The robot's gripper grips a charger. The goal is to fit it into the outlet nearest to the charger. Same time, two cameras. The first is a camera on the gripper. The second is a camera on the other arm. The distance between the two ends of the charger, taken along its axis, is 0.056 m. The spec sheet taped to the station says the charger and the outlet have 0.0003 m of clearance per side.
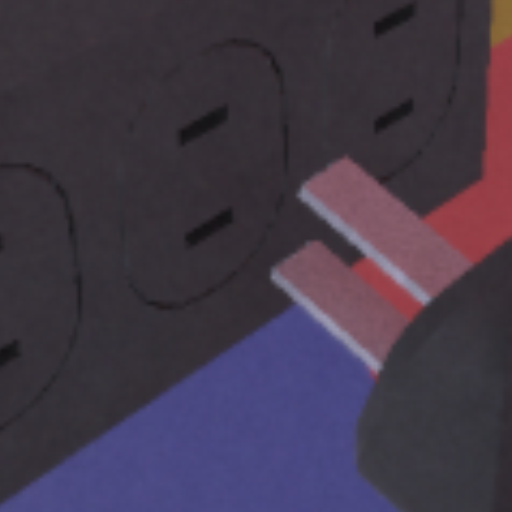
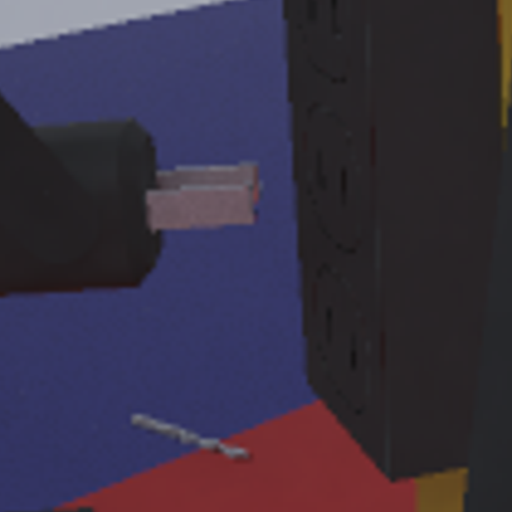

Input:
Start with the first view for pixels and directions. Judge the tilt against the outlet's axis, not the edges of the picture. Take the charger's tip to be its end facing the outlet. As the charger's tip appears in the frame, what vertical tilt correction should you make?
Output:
Tip tilted down
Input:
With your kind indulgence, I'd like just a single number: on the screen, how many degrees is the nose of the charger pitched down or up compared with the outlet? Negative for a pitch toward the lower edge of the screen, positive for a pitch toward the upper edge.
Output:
+12°
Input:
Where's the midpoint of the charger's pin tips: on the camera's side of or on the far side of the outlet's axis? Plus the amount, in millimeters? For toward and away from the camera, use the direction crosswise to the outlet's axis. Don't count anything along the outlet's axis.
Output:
Camera's side, 1 mm
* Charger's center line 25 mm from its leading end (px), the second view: (109, 203)
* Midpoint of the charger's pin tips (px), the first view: (305, 216)
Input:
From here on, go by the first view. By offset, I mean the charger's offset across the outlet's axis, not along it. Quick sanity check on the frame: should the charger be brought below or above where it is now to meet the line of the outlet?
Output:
Below
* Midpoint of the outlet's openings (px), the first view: (206, 177)
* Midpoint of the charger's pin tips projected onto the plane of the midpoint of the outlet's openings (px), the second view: (335, 181)
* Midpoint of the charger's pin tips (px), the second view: (256, 192)
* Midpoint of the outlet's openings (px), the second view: (332, 178)
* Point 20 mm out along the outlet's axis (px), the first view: (352, 255)
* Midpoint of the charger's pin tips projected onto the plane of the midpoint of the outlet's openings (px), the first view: (206, 164)
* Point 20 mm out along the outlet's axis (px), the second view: (218, 194)
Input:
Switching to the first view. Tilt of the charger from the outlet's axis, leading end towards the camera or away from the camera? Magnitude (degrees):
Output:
Towards, 16°
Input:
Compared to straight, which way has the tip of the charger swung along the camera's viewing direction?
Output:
Toward the camera
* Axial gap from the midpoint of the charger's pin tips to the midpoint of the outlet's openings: 14 mm
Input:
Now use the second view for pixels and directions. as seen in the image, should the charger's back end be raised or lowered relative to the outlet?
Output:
it should be lowered.
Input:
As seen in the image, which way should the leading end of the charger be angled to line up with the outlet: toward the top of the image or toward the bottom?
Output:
top
